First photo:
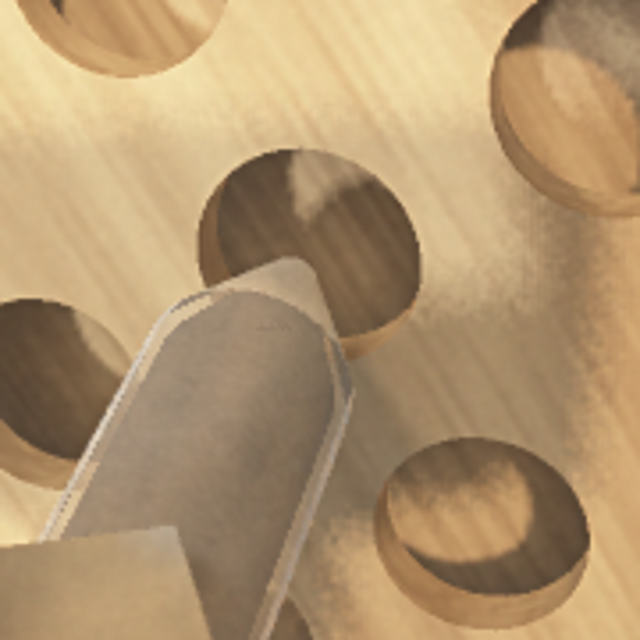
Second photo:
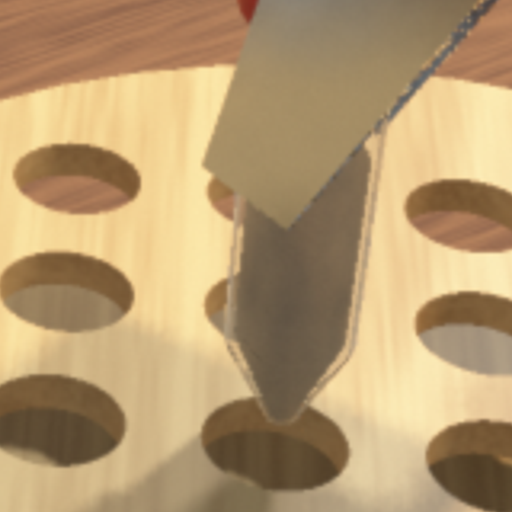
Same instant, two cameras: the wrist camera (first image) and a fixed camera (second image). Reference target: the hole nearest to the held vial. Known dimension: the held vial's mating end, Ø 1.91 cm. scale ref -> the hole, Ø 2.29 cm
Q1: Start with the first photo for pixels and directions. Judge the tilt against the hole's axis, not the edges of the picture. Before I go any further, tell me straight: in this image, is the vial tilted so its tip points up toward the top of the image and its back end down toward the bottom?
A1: Yes

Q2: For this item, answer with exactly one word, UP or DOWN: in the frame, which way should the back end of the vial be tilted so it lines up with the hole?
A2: UP

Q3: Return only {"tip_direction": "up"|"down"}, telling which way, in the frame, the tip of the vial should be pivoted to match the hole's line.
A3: {"tip_direction": "down"}
